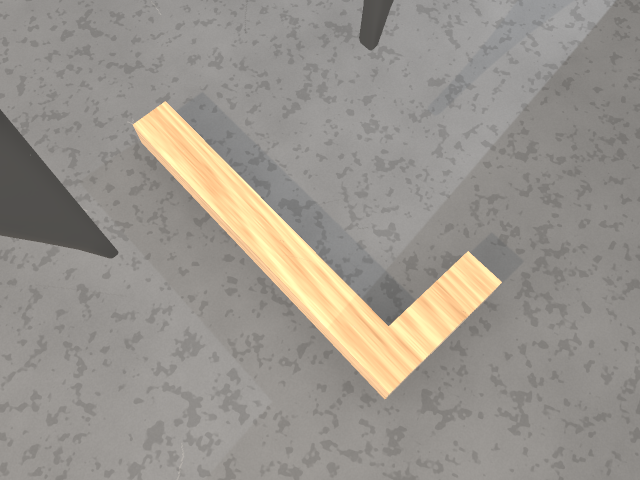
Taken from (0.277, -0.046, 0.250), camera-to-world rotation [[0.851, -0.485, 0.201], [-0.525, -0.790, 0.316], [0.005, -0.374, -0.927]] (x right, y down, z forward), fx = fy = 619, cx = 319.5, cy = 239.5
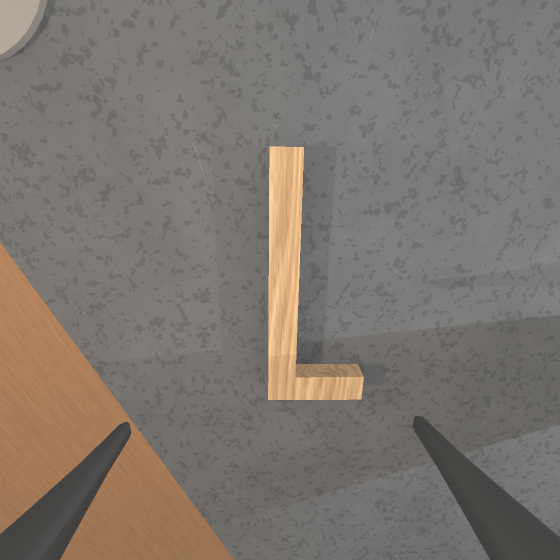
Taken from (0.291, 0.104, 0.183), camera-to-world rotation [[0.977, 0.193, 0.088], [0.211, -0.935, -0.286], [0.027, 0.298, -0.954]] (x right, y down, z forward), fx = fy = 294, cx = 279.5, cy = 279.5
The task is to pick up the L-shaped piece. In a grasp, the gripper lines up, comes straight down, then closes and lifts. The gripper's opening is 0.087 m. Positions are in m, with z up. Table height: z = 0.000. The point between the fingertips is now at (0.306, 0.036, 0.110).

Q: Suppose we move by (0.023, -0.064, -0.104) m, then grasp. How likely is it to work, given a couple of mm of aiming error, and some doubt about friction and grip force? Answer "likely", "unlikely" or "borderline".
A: unlikely

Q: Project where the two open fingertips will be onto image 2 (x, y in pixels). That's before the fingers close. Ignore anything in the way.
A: (225, 389) and (346, 387)

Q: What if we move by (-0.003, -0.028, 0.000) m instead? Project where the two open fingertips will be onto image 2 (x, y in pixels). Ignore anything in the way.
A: (116, 493) and (377, 485)

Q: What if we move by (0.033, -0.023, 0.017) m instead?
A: (217, 555) and (519, 545)

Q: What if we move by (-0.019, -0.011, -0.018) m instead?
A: (98, 406) and (334, 401)

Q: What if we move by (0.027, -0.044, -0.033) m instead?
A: (216, 455) and (401, 450)

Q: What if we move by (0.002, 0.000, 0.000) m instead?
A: (136, 429) and (418, 422)

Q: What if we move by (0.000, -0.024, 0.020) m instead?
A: (90, 558) and (416, 547)

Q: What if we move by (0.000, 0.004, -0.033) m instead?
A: (168, 357) and (380, 353)

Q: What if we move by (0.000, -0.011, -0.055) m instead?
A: (179, 359) and (355, 356)
